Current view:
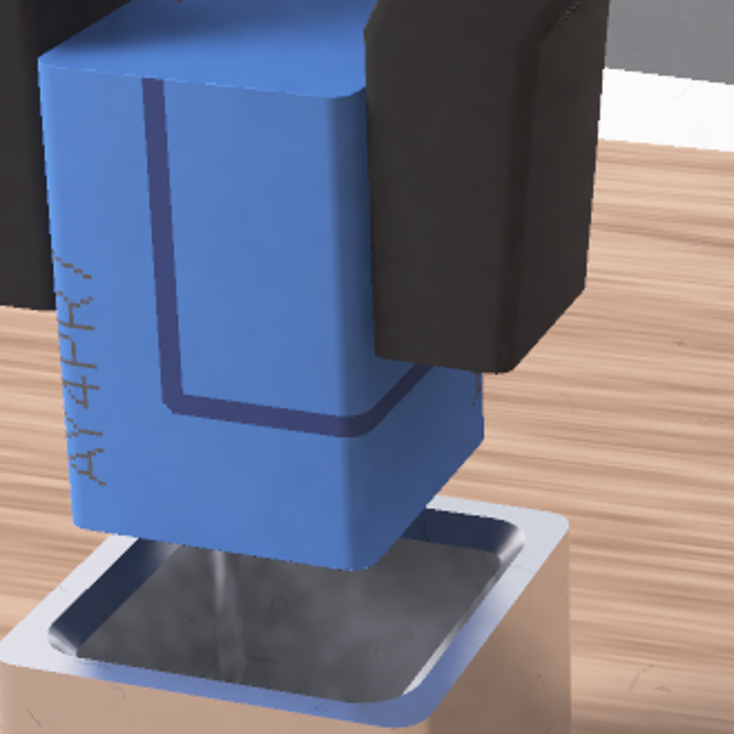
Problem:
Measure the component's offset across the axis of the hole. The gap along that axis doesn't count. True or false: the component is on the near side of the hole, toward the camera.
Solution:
False
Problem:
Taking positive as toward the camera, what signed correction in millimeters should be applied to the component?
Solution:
+5.8 mm
